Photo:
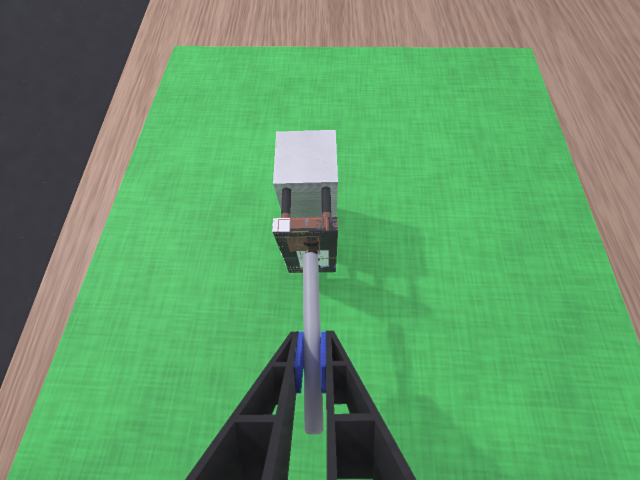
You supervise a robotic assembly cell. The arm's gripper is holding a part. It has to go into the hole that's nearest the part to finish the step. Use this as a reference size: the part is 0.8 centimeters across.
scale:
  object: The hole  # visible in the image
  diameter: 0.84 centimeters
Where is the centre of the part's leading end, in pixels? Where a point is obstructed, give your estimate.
(310, 254)
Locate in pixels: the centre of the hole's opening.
(311, 243)
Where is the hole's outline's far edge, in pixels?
(311, 246)
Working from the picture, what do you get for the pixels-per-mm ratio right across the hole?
1.9
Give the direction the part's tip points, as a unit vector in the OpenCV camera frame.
[-0.04, -0.90, 0.43]
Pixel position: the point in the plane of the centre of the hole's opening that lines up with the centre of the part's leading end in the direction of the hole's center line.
(310, 241)
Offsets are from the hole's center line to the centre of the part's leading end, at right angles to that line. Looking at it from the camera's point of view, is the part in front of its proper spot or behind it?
front
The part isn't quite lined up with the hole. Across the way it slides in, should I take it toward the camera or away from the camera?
away
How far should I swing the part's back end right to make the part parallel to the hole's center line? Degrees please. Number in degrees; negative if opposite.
-1
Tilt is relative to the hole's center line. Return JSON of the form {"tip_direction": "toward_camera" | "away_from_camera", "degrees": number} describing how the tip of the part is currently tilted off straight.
{"tip_direction": "away_from_camera", "degrees": 2}
